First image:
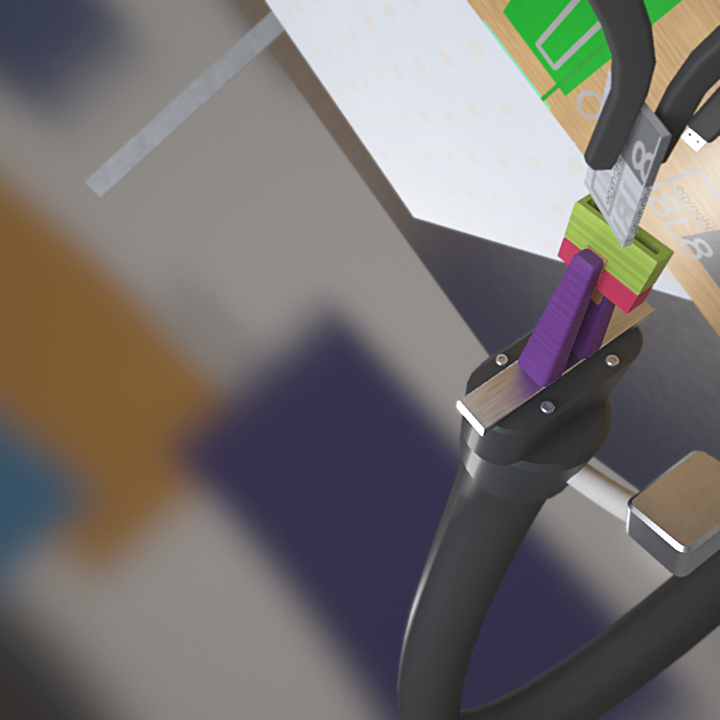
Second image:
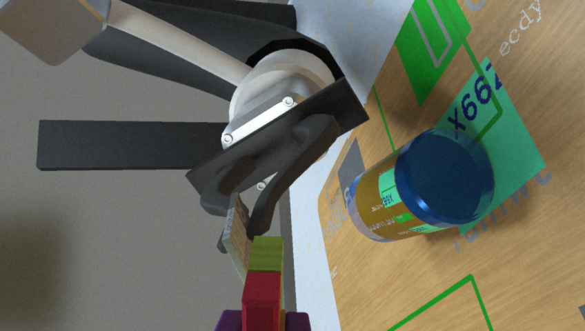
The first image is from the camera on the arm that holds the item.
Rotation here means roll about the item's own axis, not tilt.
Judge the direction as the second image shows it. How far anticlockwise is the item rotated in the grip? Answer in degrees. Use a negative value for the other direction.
-11.1
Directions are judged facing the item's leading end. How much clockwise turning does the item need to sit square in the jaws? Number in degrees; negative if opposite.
-11.1
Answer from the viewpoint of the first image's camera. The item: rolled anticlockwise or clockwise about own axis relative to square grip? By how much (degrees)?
Anticlockwise, 11.1 deg
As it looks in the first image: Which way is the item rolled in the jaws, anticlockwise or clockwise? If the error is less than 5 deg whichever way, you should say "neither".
Anticlockwise
